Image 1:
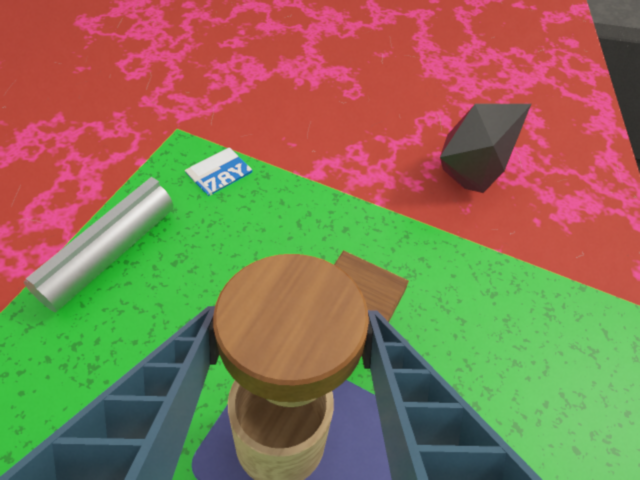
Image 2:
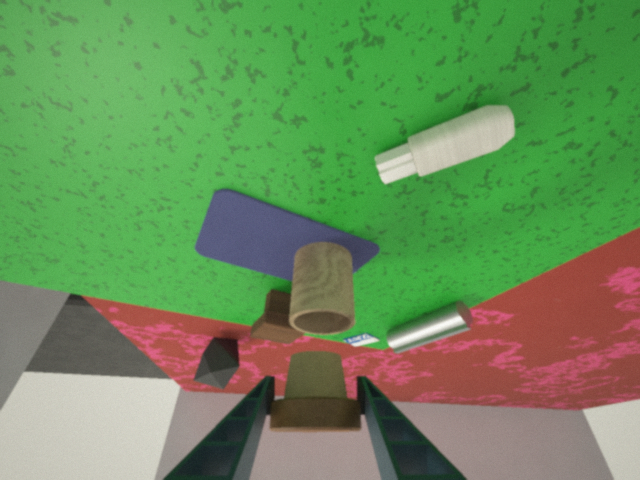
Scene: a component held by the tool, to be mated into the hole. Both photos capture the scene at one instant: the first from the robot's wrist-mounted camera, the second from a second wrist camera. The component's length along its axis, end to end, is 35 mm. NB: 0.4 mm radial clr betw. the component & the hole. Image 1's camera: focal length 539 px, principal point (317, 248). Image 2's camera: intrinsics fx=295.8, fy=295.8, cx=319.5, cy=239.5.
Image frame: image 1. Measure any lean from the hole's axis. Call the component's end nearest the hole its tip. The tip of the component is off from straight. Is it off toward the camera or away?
toward
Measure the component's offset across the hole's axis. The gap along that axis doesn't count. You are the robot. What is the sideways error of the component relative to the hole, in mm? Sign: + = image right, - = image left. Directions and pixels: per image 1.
+3.2 mm
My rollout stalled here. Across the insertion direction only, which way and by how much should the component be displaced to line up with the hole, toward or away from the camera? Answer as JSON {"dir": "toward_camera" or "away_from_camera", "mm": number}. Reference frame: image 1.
{"dir": "toward_camera", "mm": 5.5}
